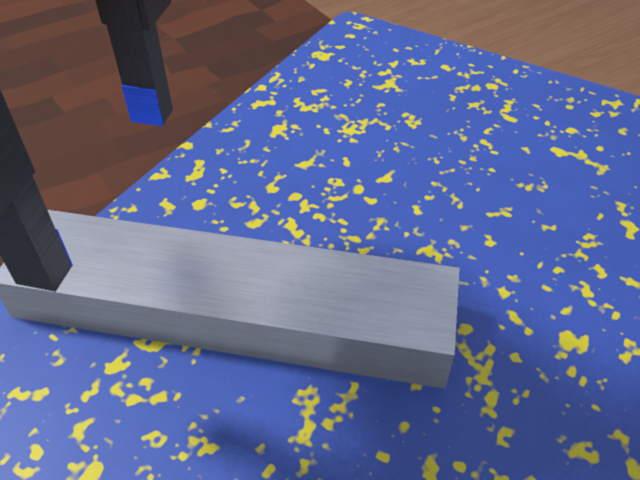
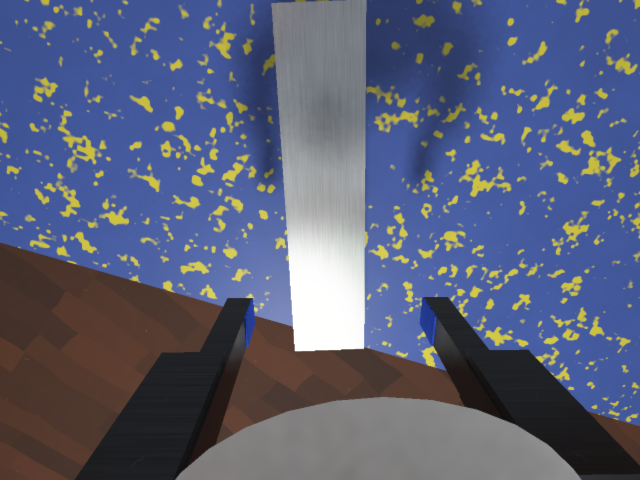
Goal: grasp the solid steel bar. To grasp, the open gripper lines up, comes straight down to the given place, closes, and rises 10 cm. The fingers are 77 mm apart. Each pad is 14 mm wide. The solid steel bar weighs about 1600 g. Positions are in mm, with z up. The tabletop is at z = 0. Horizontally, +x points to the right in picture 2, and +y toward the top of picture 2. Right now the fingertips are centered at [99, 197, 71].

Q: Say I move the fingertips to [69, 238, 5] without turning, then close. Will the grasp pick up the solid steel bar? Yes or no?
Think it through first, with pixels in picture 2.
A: Open fingertips: [219, 195] and [346, 195]
Their height above the table: 5 mm
Way in: a finger hits the solid steel bar at [350, 189].
Answer: No

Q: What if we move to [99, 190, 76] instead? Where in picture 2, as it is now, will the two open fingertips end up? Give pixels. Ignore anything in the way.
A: [253, 329] and [422, 328]

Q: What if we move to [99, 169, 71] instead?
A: [257, 361] and [415, 360]

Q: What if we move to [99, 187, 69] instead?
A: [257, 328] and [418, 327]

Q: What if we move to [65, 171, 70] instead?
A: [189, 358] and [346, 356]
